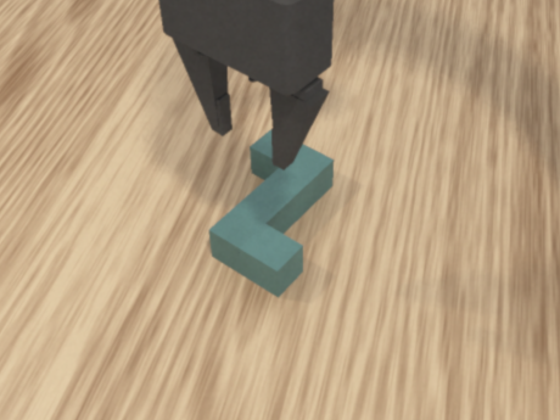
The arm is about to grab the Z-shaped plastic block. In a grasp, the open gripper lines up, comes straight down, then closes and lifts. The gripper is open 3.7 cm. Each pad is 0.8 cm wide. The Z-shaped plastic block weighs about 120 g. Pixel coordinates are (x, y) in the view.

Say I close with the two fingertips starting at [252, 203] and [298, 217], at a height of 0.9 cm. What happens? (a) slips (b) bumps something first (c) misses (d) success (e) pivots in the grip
d
